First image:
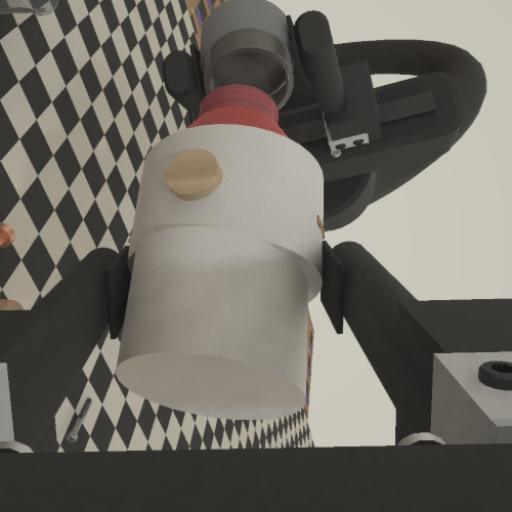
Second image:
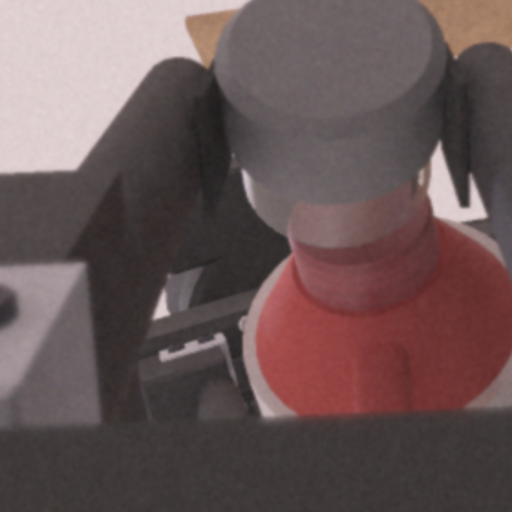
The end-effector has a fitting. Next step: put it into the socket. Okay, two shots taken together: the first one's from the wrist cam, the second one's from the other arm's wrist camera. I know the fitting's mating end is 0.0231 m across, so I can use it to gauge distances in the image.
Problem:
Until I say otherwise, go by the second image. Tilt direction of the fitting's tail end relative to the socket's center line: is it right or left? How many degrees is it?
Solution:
right, 9°
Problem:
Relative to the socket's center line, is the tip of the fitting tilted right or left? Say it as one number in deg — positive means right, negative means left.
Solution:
-9
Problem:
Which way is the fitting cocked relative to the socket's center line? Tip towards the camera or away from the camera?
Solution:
away
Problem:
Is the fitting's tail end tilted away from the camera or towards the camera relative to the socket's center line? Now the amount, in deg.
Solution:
towards, 10°
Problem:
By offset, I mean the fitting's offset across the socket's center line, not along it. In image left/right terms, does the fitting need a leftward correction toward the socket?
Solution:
Yes
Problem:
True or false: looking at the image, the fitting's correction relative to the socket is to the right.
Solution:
False
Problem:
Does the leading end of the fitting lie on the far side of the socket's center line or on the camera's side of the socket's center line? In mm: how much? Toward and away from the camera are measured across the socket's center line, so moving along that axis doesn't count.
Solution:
far side, 1.7 mm
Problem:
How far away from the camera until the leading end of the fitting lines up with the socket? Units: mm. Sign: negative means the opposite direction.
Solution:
-1.7
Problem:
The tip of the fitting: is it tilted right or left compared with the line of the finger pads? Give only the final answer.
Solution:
left
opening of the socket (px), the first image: (248, 85)
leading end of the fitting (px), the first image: (239, 110)
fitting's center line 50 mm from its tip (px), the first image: (225, 263)
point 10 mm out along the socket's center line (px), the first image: (249, 106)
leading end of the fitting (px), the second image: (358, 213)
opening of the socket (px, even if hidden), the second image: (337, 171)
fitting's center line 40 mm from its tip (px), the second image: (400, 376)
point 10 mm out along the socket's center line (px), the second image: (339, 212)
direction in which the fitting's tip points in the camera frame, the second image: [-0.20, -0.80, -0.57]
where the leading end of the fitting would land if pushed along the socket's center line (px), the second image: (356, 161)
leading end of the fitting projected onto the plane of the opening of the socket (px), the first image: (238, 83)
